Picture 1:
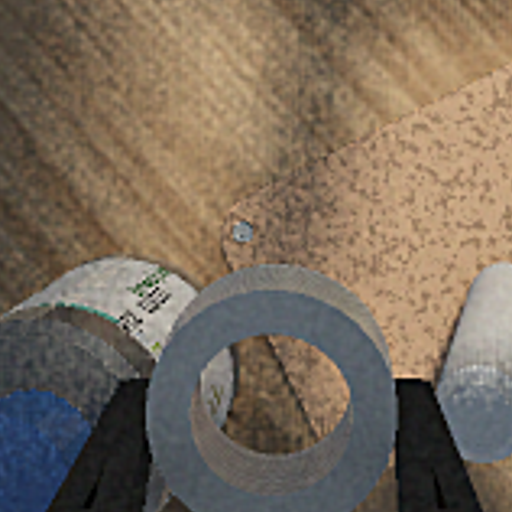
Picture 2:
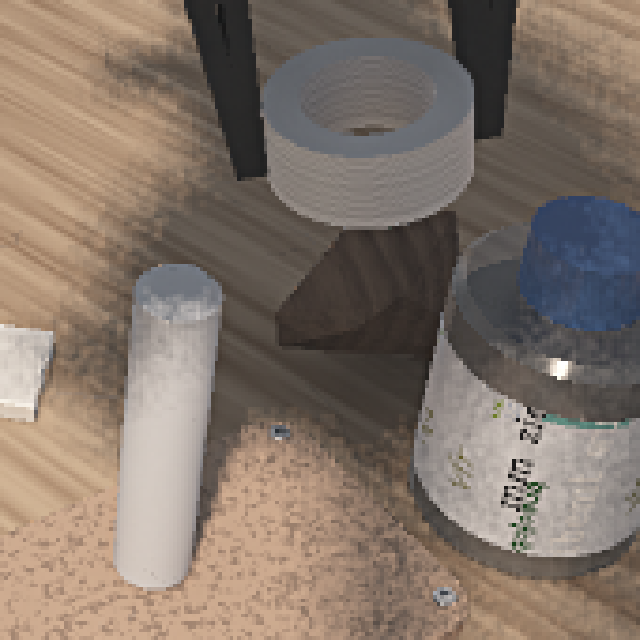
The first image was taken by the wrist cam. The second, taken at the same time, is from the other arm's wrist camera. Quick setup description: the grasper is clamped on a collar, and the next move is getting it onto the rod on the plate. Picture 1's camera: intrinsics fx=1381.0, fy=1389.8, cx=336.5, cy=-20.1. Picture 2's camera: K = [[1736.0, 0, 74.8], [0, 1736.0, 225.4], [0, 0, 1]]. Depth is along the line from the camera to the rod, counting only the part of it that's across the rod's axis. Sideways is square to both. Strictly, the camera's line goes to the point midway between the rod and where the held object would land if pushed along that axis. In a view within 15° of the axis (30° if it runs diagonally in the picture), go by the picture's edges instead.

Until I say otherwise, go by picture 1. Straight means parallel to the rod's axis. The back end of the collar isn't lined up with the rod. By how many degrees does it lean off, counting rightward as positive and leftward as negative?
+10°
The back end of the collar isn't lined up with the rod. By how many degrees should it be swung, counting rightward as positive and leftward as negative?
-10°
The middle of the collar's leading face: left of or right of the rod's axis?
left
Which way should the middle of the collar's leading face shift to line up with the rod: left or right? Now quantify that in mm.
25 mm right
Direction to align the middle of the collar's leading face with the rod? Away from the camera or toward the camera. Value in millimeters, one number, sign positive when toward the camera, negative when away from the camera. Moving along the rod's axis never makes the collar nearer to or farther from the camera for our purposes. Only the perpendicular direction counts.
-5
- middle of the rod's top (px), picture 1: (479, 419)
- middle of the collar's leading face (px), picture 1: (276, 379)
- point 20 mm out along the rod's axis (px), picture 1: (466, 477)
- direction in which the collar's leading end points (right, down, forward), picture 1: [0.00, -0.04, 1.00]
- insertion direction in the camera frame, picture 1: [0.18, -0.04, 0.98]
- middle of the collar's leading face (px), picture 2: (369, 165)
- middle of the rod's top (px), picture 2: (179, 282)
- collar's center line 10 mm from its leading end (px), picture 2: (367, 103)
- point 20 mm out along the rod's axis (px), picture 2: (190, 174)
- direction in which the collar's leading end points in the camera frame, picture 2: [0.14, 0.77, 0.62]
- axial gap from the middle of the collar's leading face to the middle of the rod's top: 32 mm
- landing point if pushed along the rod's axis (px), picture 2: (338, 342)
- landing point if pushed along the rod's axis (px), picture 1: (326, 306)
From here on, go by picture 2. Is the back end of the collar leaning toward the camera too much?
Yes
